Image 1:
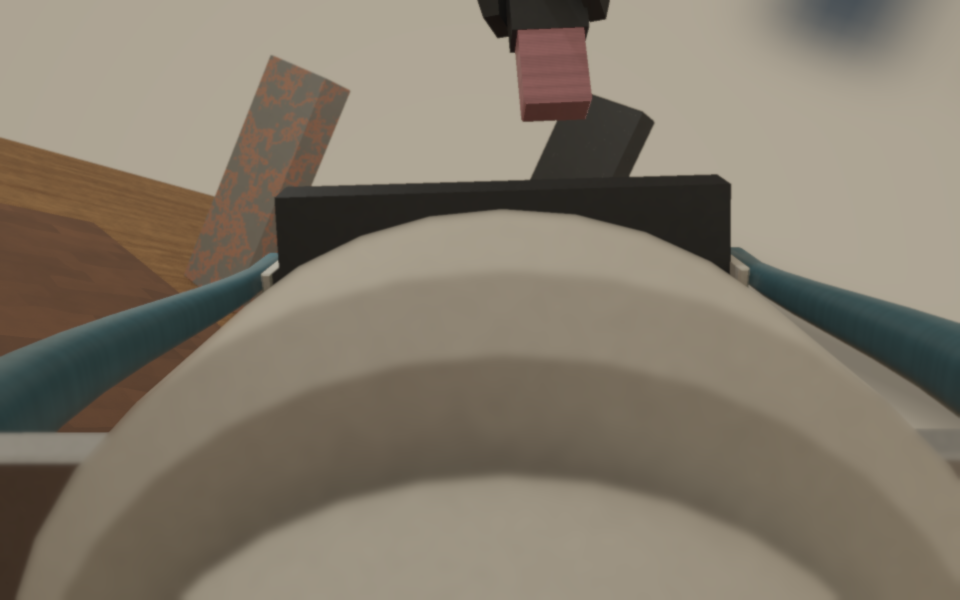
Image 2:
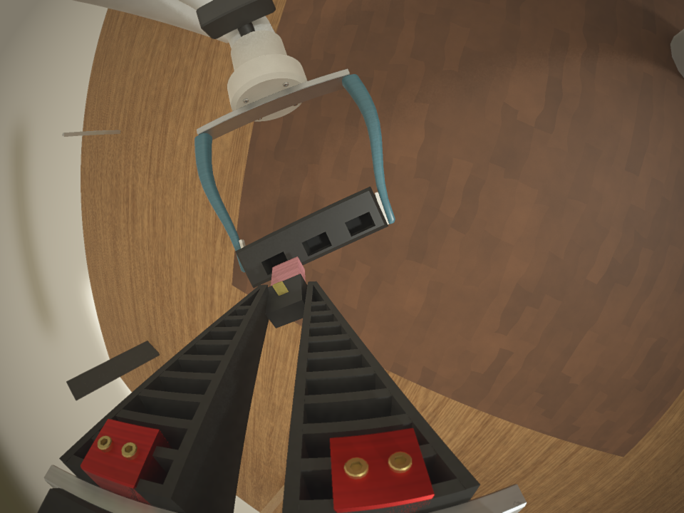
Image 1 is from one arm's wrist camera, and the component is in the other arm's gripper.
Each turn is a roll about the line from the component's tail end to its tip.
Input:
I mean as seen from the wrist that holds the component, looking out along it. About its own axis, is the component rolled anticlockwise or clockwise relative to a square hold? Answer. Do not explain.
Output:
anticlockwise
